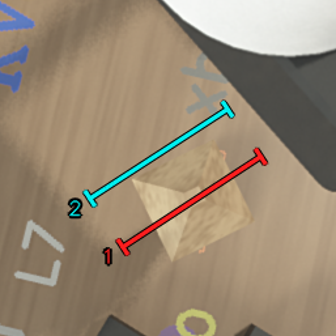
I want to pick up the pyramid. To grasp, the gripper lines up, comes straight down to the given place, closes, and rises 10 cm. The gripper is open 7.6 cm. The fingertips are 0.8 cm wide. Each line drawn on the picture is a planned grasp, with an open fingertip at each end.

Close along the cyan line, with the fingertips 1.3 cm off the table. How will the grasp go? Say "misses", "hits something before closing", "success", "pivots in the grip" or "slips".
misses
